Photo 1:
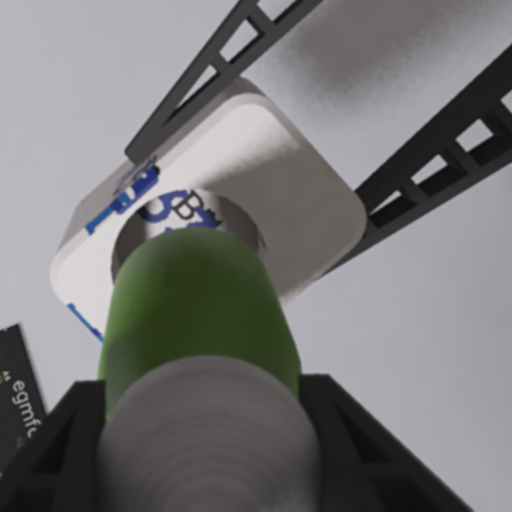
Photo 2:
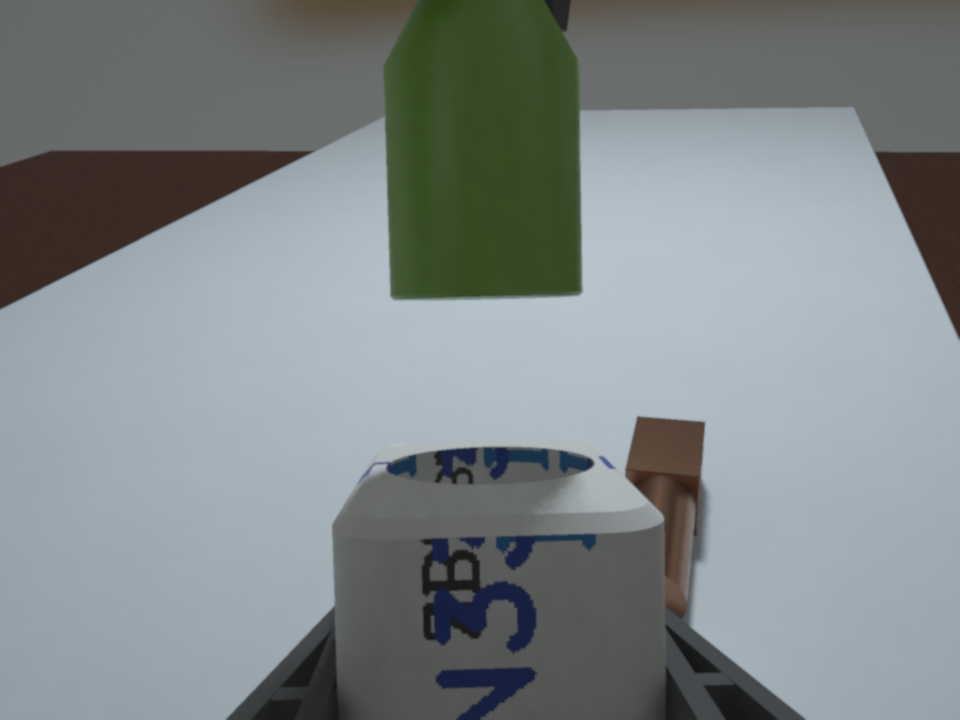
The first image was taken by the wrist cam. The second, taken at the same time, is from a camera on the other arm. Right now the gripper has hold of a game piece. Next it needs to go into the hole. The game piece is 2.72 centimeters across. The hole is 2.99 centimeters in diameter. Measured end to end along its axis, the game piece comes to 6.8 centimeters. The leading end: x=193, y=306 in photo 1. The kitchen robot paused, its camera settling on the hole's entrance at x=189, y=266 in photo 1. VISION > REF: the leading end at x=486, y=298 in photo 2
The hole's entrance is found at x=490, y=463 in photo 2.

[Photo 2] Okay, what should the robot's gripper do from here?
It's lined up and straight, so slide it straight in.
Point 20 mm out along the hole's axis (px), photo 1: x=192, y=299
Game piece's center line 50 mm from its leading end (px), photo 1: x=206, y=446
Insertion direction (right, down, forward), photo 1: [-0.03, -0.11, 0.99]
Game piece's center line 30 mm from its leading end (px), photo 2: x=481, y=82
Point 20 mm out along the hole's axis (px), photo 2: x=486, y=323
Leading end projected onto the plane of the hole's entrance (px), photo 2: x=490, y=463
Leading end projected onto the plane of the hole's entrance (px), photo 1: x=189, y=266
